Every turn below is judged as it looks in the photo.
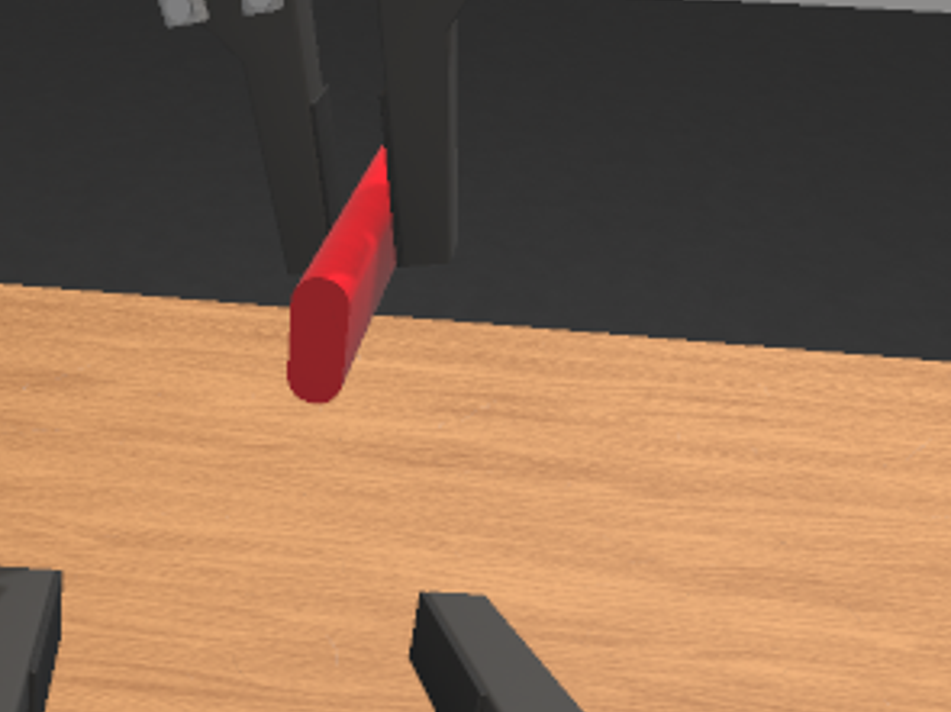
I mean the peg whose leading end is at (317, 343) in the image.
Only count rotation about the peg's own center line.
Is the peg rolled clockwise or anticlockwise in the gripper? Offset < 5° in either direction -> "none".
Clockwise
